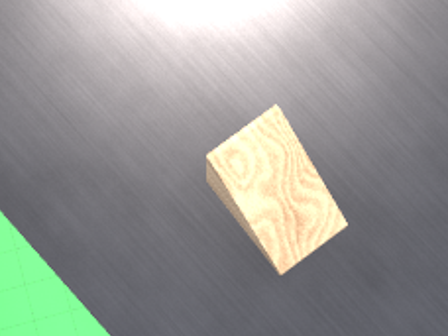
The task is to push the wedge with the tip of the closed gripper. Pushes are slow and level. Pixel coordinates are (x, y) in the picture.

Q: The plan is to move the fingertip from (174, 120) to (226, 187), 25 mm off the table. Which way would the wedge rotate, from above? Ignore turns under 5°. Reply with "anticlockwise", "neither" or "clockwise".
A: anticlockwise
